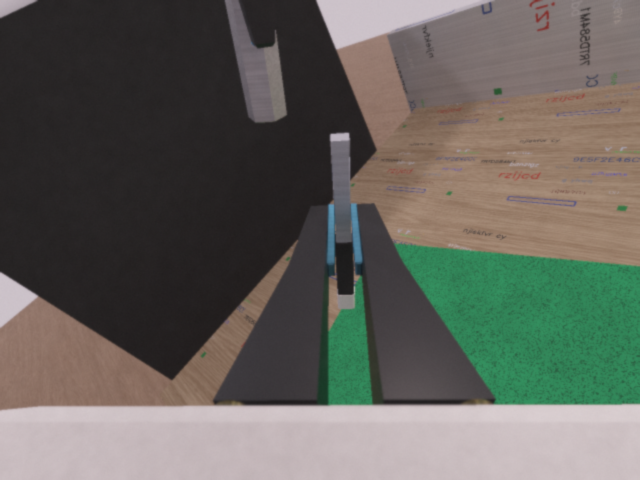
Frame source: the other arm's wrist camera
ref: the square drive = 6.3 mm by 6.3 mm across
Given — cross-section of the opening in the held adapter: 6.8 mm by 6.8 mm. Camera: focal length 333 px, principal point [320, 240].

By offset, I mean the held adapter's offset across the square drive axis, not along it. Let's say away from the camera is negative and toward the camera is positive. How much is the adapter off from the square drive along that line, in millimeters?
-14.8 mm

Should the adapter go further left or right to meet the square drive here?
right

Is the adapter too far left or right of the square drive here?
left
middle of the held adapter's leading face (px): [267, 116]
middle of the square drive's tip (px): [339, 137]
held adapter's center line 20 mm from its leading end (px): [257, 55]
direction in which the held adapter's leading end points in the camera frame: [0.07, 0.77, 0.63]
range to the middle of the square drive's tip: 11.9 cm
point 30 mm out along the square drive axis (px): [335, 35]

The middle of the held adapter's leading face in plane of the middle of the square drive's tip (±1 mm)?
no
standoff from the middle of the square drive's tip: 4.6 mm
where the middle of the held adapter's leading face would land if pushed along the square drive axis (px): [269, 128]
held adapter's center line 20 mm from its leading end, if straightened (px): [257, 55]
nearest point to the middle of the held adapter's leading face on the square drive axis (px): [339, 123]
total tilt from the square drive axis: 0.4 degrees
